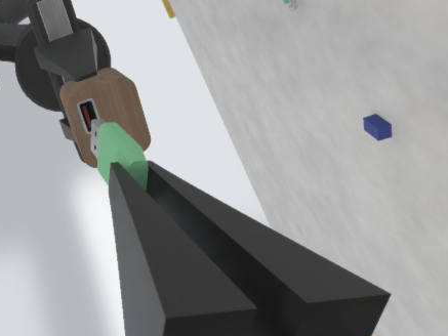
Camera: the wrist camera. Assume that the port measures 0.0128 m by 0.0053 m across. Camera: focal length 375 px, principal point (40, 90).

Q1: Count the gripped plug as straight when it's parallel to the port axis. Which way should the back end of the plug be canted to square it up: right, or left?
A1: It should be canted left.
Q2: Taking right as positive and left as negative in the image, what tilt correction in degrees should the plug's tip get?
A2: 5°
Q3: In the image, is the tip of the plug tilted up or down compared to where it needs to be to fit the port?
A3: up
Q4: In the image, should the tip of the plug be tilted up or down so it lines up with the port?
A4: down
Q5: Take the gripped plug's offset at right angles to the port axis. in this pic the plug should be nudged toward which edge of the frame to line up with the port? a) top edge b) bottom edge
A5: a
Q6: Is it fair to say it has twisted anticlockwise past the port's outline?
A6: No
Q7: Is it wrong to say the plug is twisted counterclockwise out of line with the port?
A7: Yes
